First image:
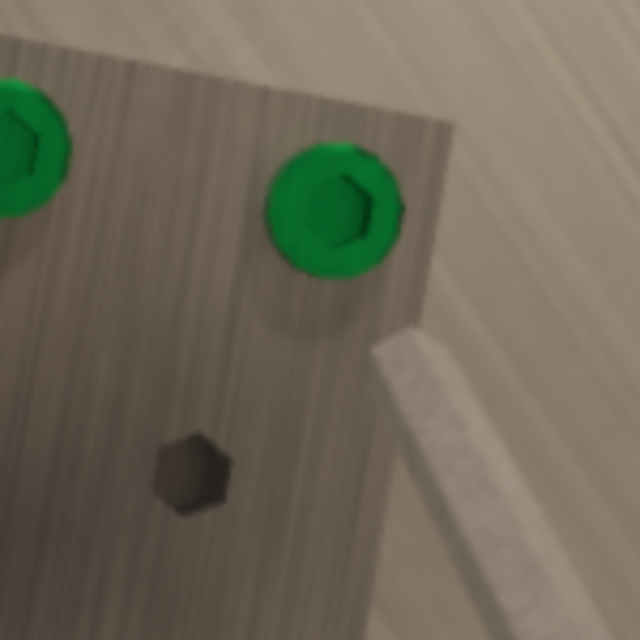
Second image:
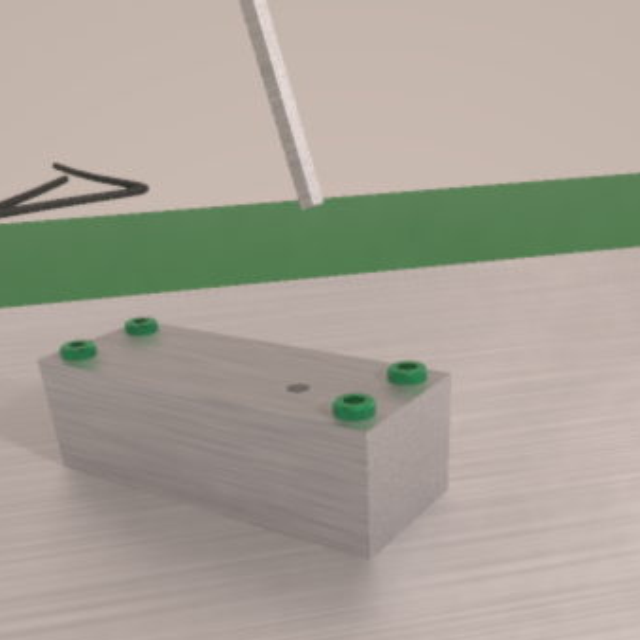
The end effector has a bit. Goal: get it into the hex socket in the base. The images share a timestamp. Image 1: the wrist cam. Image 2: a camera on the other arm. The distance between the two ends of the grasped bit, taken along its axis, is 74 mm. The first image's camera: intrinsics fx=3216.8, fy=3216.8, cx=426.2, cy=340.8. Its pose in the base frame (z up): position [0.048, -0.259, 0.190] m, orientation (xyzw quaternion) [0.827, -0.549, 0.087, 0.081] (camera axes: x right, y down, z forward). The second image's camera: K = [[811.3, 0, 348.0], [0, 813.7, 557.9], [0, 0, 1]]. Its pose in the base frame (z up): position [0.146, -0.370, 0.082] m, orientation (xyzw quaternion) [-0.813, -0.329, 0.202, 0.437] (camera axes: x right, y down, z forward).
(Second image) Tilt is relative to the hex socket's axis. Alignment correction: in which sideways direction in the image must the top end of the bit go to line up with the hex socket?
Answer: Right

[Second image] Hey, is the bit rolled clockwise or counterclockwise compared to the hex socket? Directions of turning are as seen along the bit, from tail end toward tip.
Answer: counterclockwise

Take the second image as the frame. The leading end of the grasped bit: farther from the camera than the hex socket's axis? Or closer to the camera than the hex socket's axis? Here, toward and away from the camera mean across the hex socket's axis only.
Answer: closer

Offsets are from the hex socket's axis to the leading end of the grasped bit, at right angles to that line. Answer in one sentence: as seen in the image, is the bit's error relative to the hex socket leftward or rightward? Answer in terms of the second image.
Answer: Its error is rightward.

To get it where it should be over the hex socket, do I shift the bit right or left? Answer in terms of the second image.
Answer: left

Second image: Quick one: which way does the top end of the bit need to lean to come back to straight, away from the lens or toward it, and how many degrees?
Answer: Toward the lens, 10°
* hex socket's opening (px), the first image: (191, 475)
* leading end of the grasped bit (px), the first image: (406, 367)
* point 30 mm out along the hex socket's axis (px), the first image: (312, 534)
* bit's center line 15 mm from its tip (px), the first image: (479, 503)
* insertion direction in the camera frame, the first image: [-0.23, -0.04, 0.97]
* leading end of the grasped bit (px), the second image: (312, 206)
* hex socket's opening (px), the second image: (297, 388)
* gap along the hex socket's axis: 28.9 mm
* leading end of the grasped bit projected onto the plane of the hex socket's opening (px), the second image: (324, 401)
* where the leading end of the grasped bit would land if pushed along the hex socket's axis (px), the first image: (274, 340)
